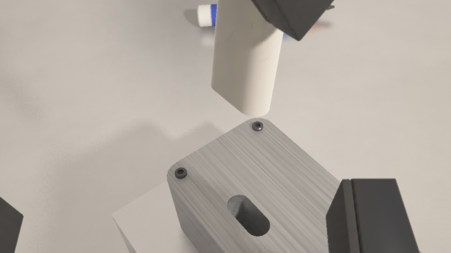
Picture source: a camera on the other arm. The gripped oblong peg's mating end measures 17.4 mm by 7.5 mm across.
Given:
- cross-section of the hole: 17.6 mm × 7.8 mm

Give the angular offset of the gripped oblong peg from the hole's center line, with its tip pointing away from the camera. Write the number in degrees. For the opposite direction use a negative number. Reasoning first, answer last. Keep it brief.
Tip at [239, 95]
20 mm back along its center line: [249, 18]
If it were straight, that would be at [233, 24]
The difference has a component of 6.8 px farther from the camera
At about 2.79 px/mm, that's 6.8 / 2.79 = 2.4 mm
Its upper end leans asin(2.4 / 20) = 7° that way, so its tip points closer to the camera
So: -7
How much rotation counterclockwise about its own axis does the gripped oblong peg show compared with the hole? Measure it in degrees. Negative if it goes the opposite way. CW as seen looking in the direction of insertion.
3
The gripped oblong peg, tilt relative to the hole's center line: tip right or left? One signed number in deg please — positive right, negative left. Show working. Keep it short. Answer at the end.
Tip at [239, 95]
20 mm back along its center line: [249, 18]
If it were straight, that would be at [233, 24]
The difference has a component of 16.7 px right
At about 4.84 px/mm, that's 16.7 / 4.84 = 3.5 mm
Its upper end leans asin(3.5 / 20) = 10° that way, so its tip points left
So: -10
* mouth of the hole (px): [248, 214]
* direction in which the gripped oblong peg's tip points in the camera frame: [-0.11, 0.78, 0.62]
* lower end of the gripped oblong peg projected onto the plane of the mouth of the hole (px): [249, 216]
